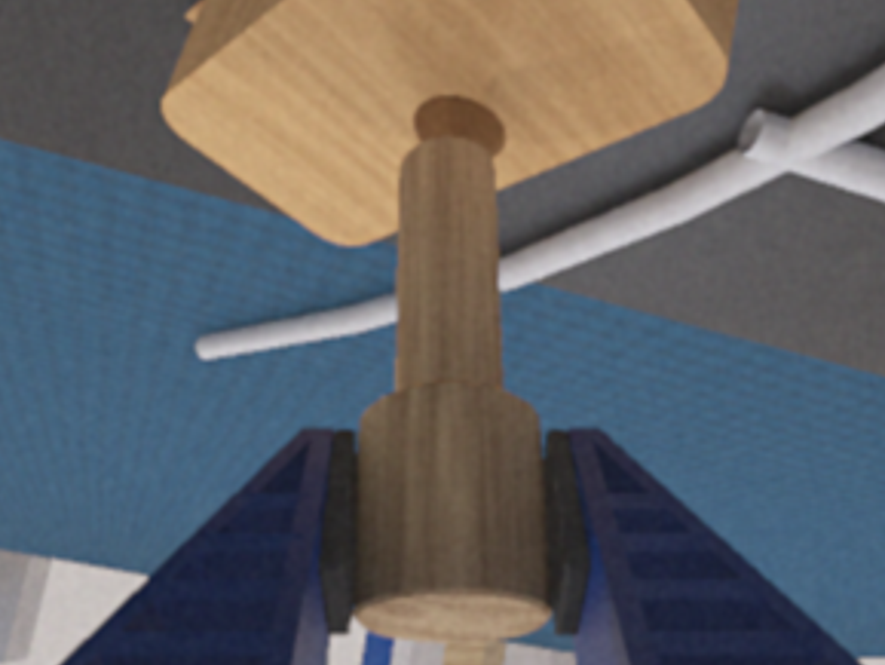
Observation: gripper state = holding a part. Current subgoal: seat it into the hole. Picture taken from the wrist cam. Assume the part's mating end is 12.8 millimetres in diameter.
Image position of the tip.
(447, 173)
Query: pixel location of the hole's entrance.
(459, 131)
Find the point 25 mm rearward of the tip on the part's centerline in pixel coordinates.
(448, 333)
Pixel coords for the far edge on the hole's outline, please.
(450, 160)
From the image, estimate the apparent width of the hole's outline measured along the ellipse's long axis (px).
96
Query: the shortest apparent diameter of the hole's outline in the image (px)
65
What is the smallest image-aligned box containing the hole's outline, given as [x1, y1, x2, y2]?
[412, 95, 506, 163]
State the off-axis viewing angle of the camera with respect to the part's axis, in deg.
47
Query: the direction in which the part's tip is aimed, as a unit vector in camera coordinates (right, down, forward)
[0.00, -0.92, 0.39]
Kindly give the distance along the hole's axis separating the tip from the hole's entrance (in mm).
7.6
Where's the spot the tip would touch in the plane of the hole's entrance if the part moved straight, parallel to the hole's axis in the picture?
(459, 127)
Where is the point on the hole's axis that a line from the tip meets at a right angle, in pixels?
(446, 176)
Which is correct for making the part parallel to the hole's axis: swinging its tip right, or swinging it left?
right
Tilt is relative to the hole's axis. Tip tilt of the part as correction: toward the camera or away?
As correction, the tip should be tilted 7° toward the camera.
